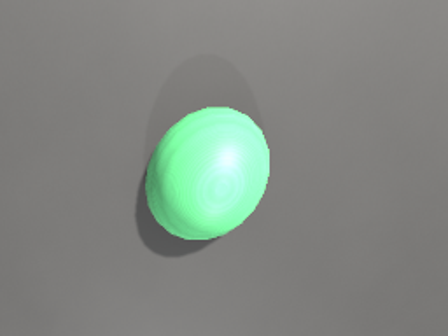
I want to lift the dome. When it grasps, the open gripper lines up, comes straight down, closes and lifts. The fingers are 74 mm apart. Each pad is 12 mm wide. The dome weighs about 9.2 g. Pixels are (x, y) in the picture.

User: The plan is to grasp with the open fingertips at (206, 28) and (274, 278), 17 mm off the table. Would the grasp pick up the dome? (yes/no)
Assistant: no
